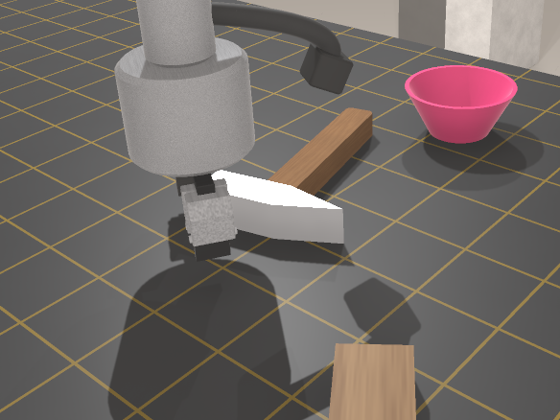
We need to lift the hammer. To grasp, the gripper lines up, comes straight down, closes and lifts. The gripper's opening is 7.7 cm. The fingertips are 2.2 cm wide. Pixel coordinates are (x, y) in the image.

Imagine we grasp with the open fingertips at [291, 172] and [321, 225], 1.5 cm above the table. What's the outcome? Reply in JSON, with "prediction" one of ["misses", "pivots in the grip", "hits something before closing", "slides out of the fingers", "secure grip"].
{"prediction": "hits something before closing"}
